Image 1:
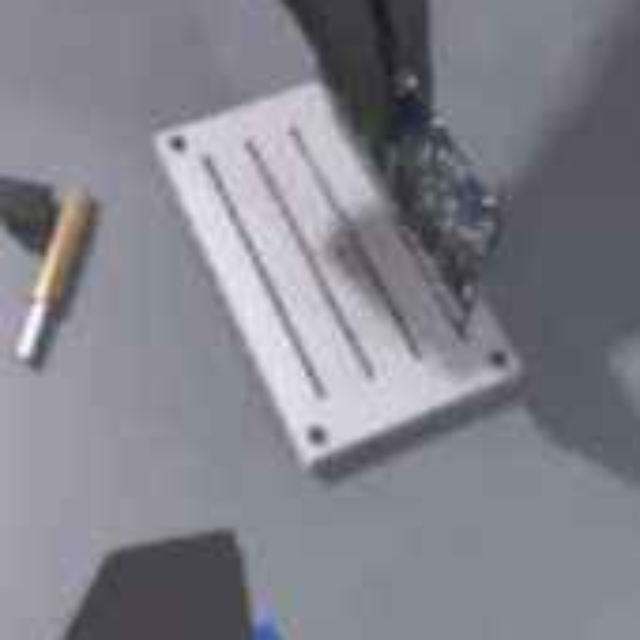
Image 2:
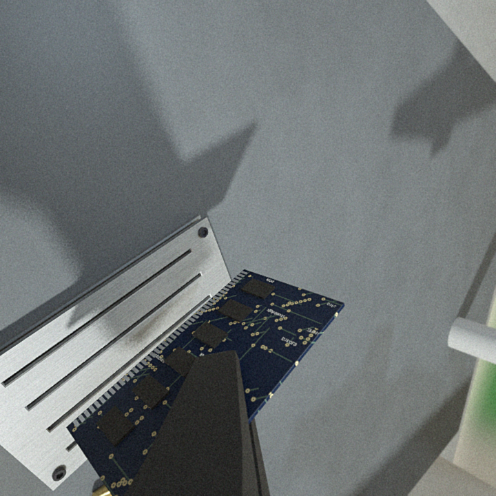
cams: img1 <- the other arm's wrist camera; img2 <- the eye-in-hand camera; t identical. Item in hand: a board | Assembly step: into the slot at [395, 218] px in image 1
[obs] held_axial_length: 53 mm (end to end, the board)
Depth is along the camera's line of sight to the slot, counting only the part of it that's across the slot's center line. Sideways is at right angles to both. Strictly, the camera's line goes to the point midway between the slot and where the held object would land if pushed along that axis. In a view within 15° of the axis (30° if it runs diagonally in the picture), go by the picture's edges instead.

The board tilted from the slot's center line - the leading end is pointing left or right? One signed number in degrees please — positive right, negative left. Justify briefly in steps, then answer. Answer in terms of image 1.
Leading end at [385, 196]
50 mm back along its center line: [406, 82]
If it were straight, that would be at [400, 80]
The difference has a component of 5.7 px right
At about 4.17 px/mm, that's 5.7 / 4.17 = 1.4 mm
Its tail end leans asin(1.4 / 50) = 2° that way, so its leading end points left
Final answer: -2
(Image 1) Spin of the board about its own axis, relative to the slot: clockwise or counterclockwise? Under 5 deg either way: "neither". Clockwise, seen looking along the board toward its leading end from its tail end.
neither
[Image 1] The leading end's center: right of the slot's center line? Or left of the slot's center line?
left
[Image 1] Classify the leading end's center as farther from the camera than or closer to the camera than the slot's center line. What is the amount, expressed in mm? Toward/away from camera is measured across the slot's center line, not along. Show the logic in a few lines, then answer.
Image 1: leading end at [385, 196], slot at [395, 218]
Image 2: leading end at [169, 336], slot at [111, 307]
Let g be the gap along the axis, d the offset away from image 1's camera, and s the offset to the right in image 1
s ≈ -3.7 mm
In image 1 it looks 5.6 mm out along the axis: 0.55 g + 0.84 d + 0.01 s = 5.6
In image 2 it looks 24.5 mm out along the axis: 0.53 g - 0.64 d - 0.55 s = 24.5
Solving: g = 28.2 mm, d = -11.8 mm
Final answer: closer, 11.8 mm
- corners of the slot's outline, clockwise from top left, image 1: [333, 116], [339, 114], [466, 332], [459, 335]
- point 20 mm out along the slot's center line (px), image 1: [401, 180]
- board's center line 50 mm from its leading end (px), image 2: [260, 395]
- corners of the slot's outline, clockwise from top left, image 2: [7, 379], [187, 250], [189, 254], [10, 382]
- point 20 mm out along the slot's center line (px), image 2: [133, 324]
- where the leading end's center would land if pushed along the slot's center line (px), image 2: [136, 312]
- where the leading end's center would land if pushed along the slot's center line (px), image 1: [378, 248]
